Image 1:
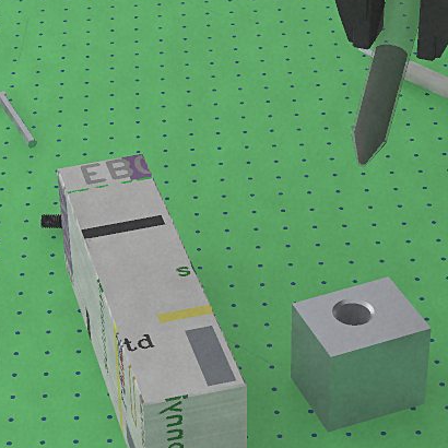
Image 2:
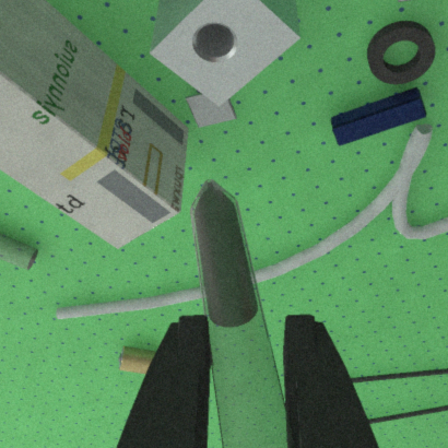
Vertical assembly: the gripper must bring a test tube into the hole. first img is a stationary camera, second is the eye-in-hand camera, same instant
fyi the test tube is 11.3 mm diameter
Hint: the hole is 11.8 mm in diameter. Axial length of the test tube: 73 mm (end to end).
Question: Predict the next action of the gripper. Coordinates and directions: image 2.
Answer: Swing the test tube's rear end 8.1° to the left and 7.4° further from the camera, pivoting on its tip. Move the test tube 1 mm to the left. Then guide it straight in.
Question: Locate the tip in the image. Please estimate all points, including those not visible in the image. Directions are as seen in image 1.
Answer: (361, 164)
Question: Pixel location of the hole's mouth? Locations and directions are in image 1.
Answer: (353, 311)
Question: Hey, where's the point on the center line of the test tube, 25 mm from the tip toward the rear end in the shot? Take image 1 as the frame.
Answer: (379, 96)
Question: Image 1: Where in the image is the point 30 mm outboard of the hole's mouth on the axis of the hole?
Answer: (356, 242)
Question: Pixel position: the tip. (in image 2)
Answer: (209, 183)
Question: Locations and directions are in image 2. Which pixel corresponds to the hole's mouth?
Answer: (214, 42)
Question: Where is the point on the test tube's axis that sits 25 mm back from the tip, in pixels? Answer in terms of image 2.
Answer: (223, 254)
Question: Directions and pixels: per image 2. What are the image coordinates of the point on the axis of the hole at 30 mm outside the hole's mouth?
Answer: (211, 102)
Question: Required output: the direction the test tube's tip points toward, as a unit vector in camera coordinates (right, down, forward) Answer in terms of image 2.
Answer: [-0.15, -0.63, 0.76]
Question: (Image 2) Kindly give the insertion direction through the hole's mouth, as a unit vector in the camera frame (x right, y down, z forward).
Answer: [0.00, -0.72, 0.69]
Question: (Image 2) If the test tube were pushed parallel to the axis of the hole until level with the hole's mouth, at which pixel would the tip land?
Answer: (216, 44)
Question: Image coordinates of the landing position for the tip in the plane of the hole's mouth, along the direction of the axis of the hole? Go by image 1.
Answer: (354, 313)
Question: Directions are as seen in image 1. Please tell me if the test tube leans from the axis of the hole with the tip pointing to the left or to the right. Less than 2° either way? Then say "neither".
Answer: Left
